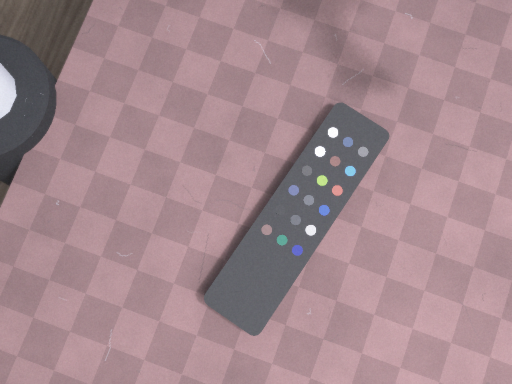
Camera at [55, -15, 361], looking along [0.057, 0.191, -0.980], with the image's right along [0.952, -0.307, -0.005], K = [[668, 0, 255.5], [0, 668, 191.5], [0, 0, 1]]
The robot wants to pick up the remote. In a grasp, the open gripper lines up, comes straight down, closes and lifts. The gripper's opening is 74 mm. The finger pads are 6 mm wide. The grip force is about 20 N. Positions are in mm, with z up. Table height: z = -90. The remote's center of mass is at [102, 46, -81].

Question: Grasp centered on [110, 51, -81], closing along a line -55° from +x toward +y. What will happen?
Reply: It's held firmly, and lifts cleanly.
